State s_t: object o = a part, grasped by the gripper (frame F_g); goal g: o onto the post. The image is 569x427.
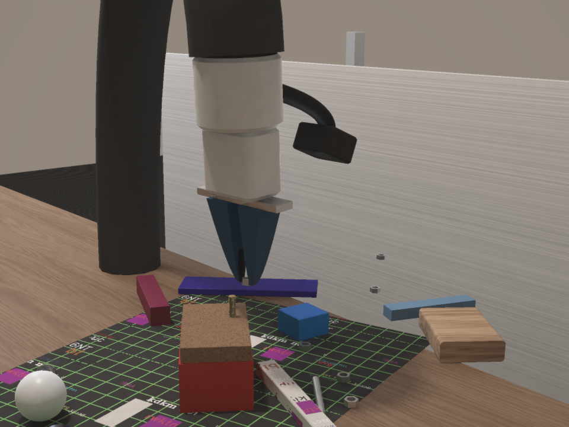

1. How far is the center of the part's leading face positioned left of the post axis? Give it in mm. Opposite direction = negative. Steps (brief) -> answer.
Lower end at (248, 284), post at (232, 295)
Gap along the axis ≈ 8.9 mm
Pushed straight on, it lands at (248, 295)
Its miss has a component of 16.1 px right
Scale that way ≈ 1.26 px/mm
Offset = 16.1 / 1.26 = 12.8 mm
Answer: -12.8
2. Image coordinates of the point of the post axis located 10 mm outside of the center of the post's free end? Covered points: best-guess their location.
(232, 283)
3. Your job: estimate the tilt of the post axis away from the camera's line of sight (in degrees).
71°
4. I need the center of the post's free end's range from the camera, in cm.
67.3 cm
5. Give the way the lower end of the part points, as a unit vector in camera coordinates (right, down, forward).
[-0.05, 0.98, 0.17]
